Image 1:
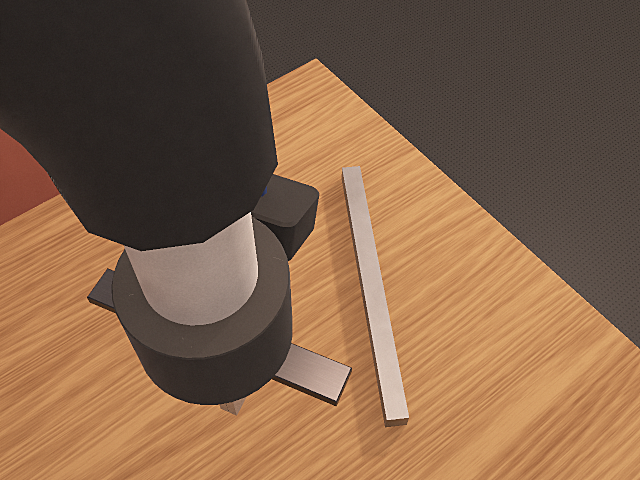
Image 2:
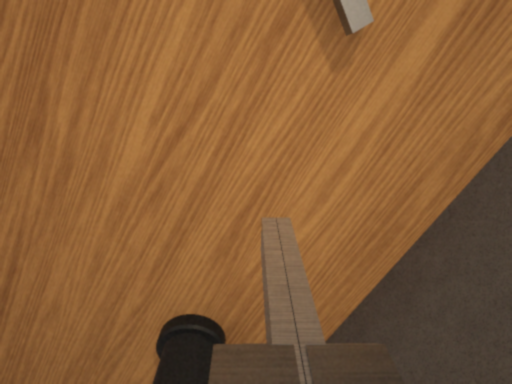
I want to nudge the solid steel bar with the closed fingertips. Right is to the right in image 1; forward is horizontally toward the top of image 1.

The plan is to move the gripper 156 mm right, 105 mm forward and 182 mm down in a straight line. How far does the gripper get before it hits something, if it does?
All the way
